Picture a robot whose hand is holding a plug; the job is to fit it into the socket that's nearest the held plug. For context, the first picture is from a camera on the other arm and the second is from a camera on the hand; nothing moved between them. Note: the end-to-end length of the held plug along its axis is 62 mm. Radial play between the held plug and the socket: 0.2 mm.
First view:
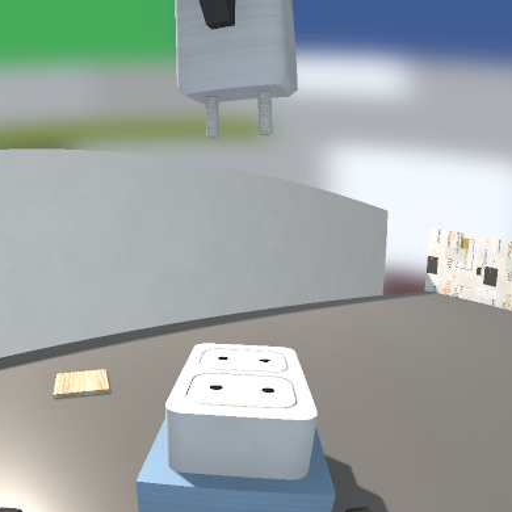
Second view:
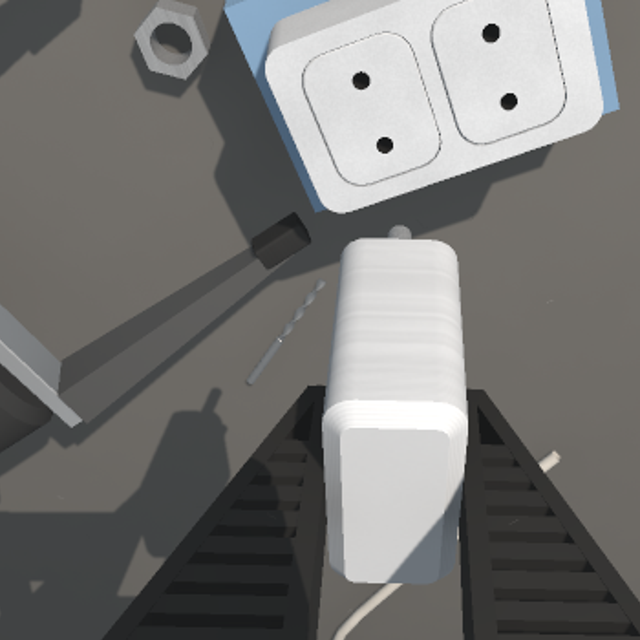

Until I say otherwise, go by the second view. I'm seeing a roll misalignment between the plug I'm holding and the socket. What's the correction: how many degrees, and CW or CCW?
20° CCW
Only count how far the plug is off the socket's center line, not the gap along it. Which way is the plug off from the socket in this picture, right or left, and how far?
Right, 2 mm
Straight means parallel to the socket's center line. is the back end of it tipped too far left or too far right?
left
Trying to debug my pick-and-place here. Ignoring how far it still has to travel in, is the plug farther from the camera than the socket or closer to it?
Closer
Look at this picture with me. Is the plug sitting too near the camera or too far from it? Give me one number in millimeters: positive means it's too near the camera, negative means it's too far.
+4 mm
